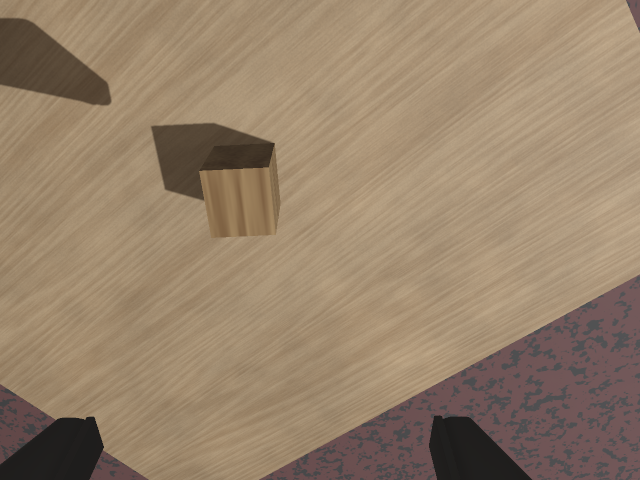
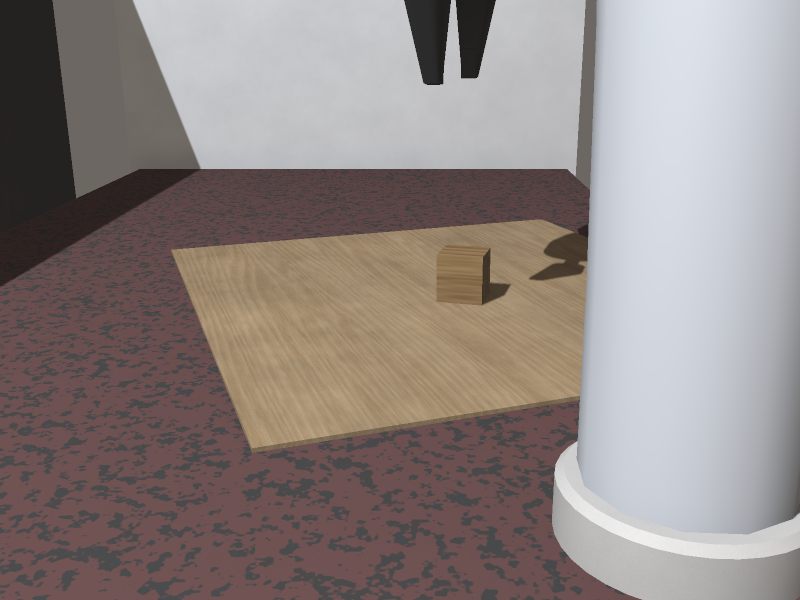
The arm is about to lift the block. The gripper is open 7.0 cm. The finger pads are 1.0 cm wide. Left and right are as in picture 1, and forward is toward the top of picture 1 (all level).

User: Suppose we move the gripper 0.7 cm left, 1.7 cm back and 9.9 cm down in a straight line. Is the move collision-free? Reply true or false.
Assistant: true
